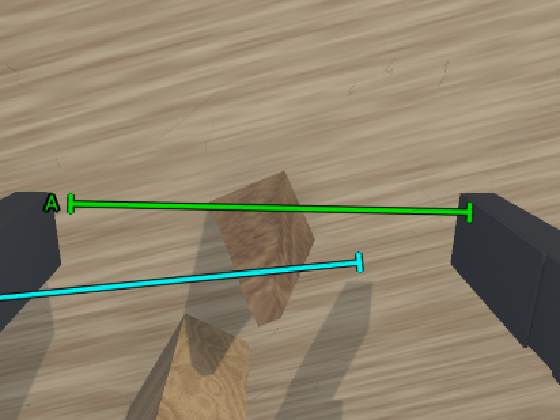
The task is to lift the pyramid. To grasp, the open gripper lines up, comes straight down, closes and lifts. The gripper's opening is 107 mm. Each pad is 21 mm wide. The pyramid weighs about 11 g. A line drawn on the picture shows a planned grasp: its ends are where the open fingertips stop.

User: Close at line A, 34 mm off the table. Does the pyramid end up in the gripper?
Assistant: No.
